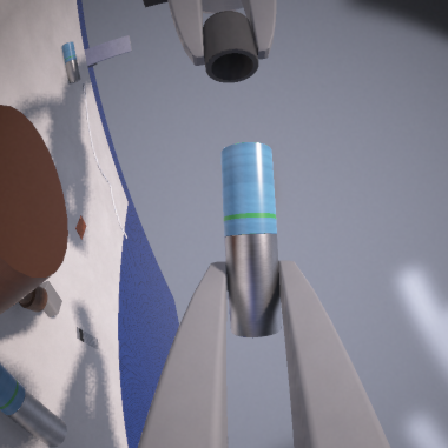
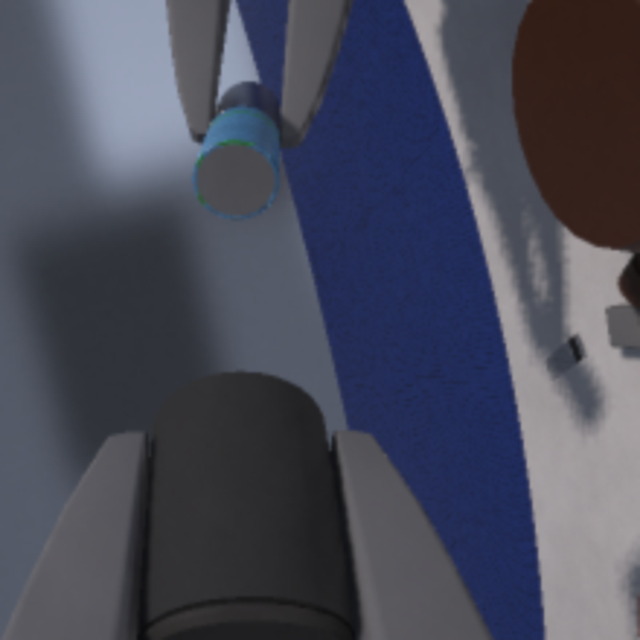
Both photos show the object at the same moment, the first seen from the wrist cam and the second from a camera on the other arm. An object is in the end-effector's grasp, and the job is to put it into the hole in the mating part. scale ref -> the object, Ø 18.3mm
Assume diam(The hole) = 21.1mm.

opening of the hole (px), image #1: [232, 67]
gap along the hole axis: 0.0587 m
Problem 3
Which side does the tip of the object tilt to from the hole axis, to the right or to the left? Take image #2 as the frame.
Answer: left
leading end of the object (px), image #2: [235, 181]
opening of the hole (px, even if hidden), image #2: [239, 434]
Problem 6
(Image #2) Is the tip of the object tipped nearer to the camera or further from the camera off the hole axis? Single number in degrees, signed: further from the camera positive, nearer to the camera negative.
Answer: -5.1
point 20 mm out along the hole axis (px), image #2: [236, 351]
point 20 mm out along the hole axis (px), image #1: [236, 95]
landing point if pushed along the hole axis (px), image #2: [244, 361]
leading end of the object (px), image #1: [246, 151]
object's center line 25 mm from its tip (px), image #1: [249, 218]
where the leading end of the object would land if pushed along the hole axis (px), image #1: [230, 47]
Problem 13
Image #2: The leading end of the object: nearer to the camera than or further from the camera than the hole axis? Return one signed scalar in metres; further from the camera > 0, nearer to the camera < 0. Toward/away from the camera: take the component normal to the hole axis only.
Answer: -0.0148
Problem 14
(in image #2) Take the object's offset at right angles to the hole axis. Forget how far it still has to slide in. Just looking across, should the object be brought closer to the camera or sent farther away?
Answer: farther away
